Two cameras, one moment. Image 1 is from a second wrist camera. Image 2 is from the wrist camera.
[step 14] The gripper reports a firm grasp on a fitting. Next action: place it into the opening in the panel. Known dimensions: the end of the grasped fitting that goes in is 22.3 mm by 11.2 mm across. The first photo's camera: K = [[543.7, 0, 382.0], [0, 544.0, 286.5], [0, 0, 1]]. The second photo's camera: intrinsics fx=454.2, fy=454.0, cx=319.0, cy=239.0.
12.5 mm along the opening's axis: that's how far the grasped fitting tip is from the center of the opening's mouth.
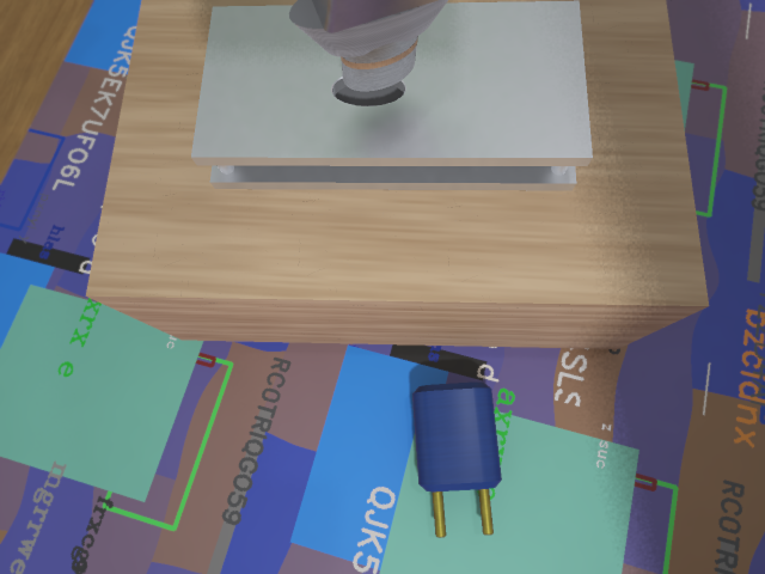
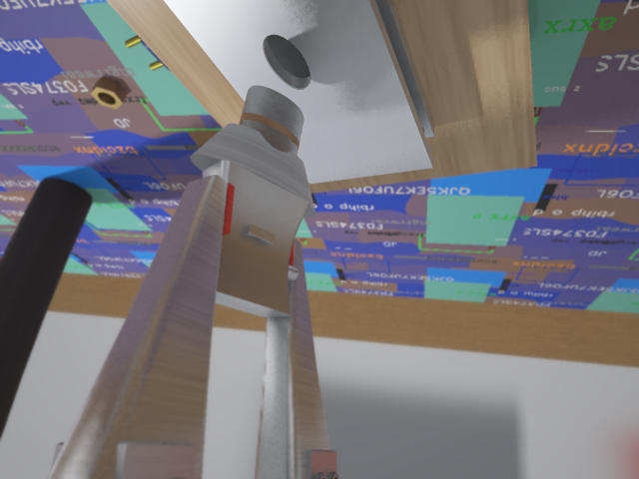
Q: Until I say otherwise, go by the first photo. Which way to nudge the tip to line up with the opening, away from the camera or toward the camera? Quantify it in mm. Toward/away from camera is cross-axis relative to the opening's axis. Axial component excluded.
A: 4.3 mm away

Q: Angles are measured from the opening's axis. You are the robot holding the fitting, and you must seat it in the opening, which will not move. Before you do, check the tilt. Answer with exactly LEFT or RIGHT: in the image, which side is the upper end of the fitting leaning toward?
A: RIGHT

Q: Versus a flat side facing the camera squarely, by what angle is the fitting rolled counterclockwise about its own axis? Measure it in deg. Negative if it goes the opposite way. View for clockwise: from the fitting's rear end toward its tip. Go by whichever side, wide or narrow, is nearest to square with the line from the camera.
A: 21.7

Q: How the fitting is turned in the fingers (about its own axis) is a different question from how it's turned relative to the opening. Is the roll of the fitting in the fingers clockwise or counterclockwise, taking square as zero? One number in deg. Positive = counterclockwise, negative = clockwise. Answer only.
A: 21.1

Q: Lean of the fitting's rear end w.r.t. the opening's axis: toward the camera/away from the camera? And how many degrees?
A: 3.1° toward

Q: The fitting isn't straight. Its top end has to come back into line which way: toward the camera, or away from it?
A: away

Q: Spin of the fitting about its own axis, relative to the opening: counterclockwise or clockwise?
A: Counterclockwise

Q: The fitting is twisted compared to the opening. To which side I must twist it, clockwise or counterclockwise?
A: Clockwise

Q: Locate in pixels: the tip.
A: [379, 72]

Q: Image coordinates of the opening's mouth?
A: [368, 88]

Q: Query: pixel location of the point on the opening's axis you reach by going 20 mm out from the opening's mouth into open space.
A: [363, 44]

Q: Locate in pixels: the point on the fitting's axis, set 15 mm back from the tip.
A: [379, 38]

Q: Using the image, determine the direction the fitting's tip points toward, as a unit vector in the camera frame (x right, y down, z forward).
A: [-0.02, 0.23, 0.97]

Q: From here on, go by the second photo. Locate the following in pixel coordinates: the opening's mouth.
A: [287, 64]

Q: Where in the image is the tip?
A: [277, 103]

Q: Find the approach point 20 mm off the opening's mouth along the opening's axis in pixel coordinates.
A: [276, 110]

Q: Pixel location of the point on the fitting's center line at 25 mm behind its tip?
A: [262, 169]

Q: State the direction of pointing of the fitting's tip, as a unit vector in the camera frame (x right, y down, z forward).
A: [0.15, -0.93, 0.35]

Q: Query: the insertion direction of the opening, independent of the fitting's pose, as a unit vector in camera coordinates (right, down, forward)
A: [0.14, -0.89, 0.42]

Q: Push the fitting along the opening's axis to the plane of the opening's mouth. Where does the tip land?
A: [283, 75]

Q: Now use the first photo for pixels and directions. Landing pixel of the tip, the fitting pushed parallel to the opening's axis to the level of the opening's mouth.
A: [381, 98]

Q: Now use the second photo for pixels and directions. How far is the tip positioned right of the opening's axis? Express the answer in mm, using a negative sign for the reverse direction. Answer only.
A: -0.3
